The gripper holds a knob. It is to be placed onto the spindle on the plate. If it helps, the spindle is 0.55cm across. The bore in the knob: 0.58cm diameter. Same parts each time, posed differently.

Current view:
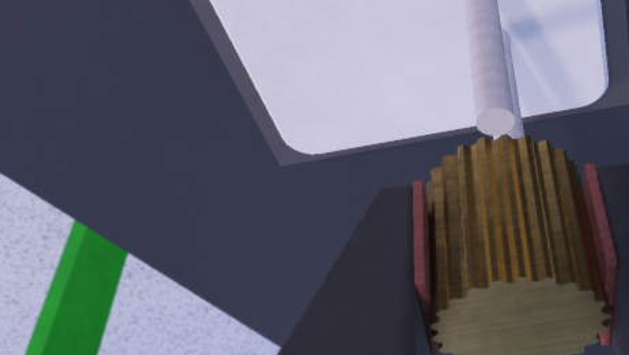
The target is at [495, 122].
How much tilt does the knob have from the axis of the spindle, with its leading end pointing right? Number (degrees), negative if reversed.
0
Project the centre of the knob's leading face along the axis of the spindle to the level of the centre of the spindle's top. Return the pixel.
[495, 122]
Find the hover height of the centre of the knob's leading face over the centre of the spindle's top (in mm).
11.5 mm

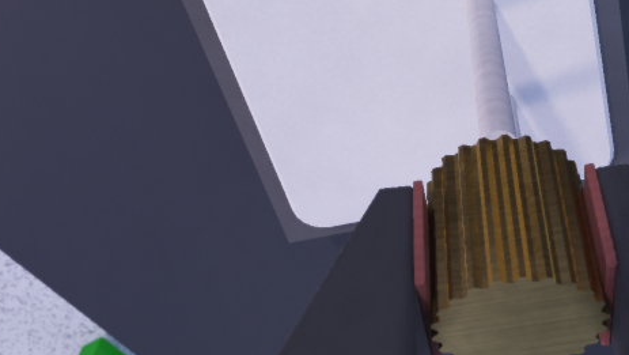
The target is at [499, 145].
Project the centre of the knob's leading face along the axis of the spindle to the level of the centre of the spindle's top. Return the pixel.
[495, 129]
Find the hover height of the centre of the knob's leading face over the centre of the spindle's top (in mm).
12.7 mm

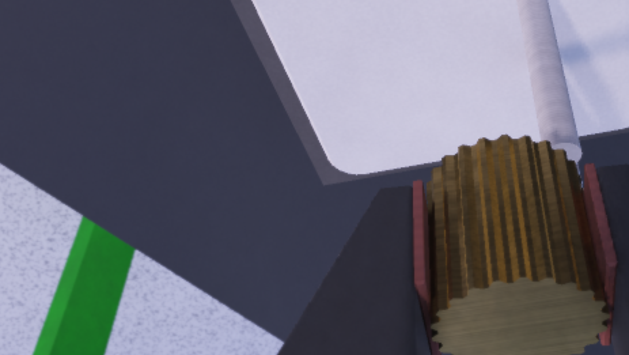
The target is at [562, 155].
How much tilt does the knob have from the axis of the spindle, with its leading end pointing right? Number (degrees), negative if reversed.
0
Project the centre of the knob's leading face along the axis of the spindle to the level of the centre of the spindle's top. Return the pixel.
[496, 131]
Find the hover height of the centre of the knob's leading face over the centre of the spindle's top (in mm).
9.8 mm
